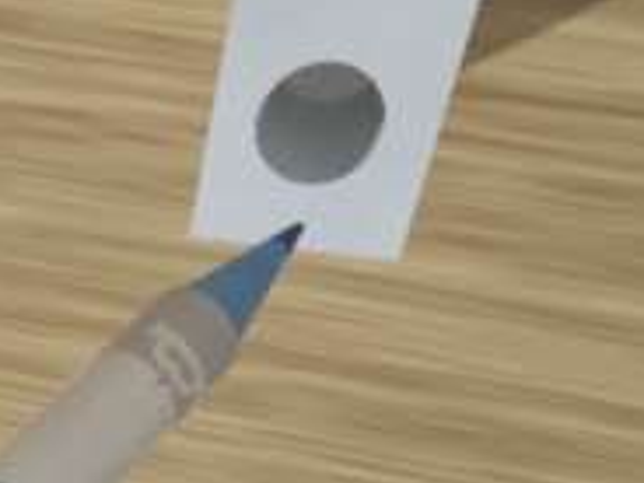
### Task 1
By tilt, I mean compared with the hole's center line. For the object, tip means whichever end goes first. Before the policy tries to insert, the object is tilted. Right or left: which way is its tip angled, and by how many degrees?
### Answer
Right, 27 degrees

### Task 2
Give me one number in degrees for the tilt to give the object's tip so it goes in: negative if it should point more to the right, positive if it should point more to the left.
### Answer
+27°

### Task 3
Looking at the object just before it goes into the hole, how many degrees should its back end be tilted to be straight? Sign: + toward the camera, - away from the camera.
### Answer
+12°
